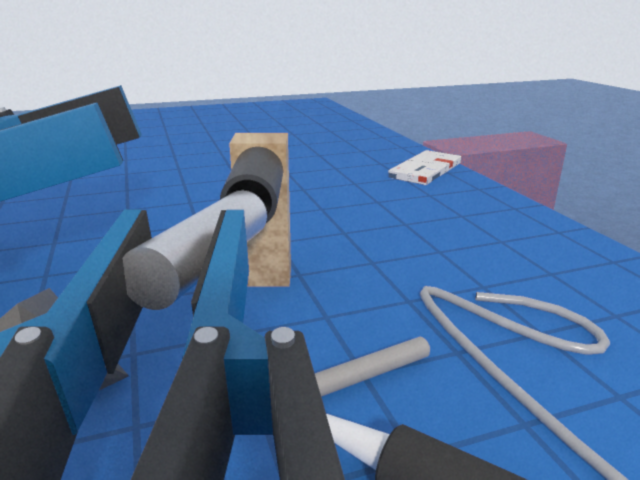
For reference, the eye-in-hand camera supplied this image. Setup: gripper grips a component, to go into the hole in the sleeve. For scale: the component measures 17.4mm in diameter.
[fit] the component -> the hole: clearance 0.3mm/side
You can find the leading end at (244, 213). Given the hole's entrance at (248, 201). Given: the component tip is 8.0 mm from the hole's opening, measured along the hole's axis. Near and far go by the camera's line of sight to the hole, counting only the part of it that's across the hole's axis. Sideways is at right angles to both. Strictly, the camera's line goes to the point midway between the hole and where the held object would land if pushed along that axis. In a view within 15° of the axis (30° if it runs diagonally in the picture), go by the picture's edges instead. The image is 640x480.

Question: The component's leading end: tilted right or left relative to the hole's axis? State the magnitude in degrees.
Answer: right, 16 deg

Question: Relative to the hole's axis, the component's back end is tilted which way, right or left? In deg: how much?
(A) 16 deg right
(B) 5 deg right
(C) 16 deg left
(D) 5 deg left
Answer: C

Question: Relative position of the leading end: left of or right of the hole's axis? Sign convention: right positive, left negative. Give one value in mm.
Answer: 0.0

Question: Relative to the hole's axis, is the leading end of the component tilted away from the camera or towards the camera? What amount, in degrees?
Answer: away, 1 deg

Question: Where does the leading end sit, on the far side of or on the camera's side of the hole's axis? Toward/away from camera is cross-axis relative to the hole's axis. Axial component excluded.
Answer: far side

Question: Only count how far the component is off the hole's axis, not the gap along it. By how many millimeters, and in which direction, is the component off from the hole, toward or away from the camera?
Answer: 1.7 mm away from the camera
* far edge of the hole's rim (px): (241, 222)
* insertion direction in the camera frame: [0.00, -0.43, 0.90]
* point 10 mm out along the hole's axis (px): (245, 211)
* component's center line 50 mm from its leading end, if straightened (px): (222, 281)
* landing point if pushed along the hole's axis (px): (247, 205)
